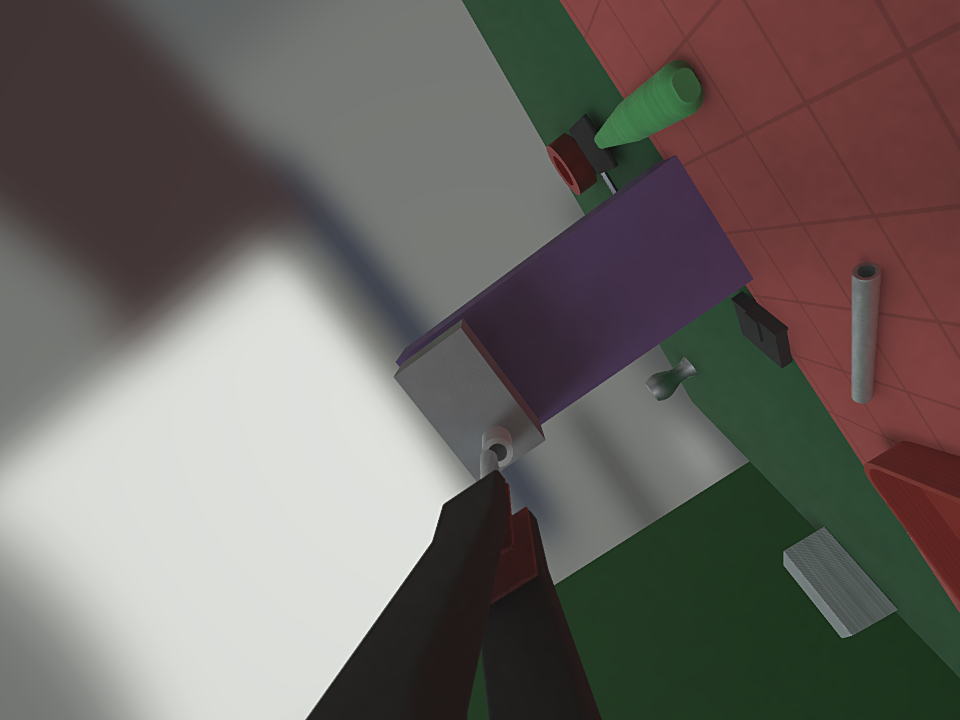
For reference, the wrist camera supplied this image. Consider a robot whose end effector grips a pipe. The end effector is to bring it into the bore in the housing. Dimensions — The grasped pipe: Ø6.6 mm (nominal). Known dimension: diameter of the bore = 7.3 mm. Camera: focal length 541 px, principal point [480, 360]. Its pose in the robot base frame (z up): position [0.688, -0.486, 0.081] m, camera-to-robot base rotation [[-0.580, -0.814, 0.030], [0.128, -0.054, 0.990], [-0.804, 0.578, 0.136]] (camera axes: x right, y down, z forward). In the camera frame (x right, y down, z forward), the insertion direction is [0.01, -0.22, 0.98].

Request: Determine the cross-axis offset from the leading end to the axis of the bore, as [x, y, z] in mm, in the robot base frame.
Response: [-1.1, 0.2, -3.4]
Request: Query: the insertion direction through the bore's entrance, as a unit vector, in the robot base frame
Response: [0.21, 0.98, 0.00]
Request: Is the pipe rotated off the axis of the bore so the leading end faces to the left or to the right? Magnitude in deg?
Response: 1.3° left
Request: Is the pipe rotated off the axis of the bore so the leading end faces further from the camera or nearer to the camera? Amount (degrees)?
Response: 9.0° further
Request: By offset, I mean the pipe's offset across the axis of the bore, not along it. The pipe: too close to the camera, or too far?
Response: Too far
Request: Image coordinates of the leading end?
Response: [488, 458]
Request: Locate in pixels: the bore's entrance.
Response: [497, 452]
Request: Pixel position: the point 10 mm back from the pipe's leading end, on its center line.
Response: [489, 465]
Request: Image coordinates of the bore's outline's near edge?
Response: [497, 443]
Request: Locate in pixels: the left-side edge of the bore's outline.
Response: [487, 453]
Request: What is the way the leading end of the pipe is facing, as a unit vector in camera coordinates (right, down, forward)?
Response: [-0.01, -0.06, 1.00]
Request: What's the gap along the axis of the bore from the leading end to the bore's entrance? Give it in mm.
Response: 3 mm
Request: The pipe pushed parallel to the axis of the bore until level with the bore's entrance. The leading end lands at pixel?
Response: [488, 455]
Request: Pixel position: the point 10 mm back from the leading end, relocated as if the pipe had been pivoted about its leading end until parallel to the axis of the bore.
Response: [488, 469]
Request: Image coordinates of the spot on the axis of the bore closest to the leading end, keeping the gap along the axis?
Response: [497, 455]
